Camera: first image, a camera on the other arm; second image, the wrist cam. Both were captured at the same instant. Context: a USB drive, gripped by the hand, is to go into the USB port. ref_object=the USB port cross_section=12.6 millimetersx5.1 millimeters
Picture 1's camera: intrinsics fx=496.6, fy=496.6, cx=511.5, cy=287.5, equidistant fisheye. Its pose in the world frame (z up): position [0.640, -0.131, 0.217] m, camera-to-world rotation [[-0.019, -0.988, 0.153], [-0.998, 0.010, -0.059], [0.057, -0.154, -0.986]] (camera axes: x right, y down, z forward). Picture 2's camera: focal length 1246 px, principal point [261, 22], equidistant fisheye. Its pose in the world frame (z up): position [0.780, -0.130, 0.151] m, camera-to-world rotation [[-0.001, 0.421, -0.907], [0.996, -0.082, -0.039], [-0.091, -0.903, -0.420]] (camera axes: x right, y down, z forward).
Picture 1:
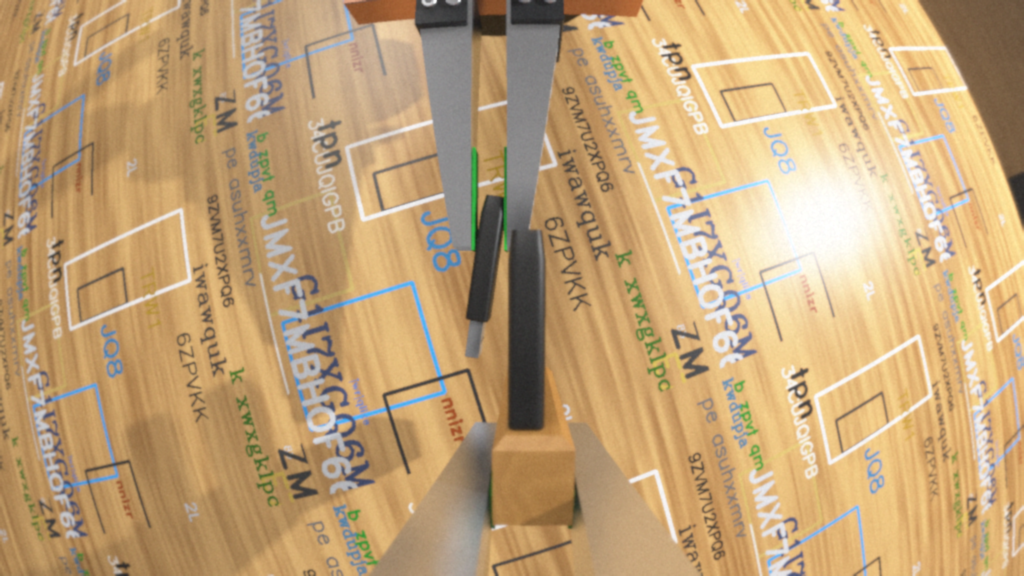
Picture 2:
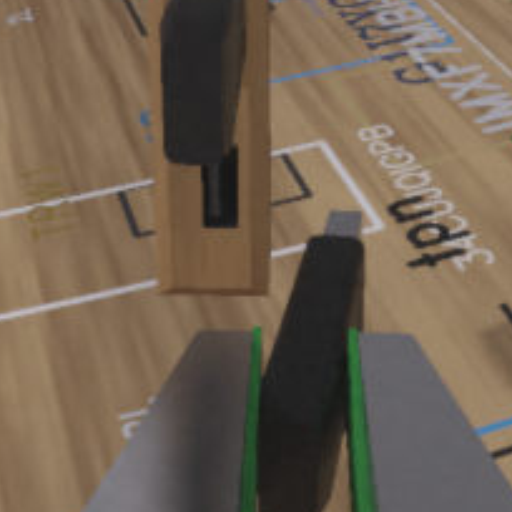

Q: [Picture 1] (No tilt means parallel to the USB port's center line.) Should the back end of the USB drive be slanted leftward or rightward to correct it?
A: It should be slanted leftward.

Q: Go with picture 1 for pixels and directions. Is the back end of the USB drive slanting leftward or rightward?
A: It slants rightward.

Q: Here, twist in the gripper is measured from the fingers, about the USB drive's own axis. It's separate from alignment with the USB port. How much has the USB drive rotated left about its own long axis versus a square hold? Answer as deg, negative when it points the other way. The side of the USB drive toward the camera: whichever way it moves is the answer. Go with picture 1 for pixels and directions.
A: -1

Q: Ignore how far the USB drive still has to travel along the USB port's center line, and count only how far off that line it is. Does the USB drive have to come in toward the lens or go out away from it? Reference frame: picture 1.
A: in

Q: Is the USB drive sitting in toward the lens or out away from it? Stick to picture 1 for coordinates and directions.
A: out
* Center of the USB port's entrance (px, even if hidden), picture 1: [525, 374]
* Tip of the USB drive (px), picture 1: [473, 355]
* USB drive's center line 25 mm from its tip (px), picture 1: [484, 280]
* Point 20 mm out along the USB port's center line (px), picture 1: [525, 311]
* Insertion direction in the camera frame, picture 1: [0.00, 1.00, 0.02]
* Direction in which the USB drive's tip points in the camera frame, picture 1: [-0.15, 0.99, 0.02]
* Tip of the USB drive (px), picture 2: [345, 250]
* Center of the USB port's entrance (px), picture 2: [220, 186]
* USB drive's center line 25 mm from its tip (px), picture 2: [322, 342]
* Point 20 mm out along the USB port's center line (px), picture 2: [210, 249]
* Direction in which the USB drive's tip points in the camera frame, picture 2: [0.17, -0.26, 0.95]
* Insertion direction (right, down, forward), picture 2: [0.03, -0.26, 0.97]
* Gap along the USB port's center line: 5 mm
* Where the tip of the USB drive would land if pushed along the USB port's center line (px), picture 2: [344, 235]
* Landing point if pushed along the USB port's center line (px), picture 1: [473, 369]

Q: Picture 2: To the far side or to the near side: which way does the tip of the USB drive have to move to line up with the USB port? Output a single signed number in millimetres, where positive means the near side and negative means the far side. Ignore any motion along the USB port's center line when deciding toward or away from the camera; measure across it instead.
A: 7

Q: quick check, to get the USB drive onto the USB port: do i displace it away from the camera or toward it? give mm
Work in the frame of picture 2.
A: toward the camera, 7 mm

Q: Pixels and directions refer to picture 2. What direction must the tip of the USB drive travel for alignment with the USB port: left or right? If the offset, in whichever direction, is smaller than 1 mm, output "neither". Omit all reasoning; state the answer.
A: Left
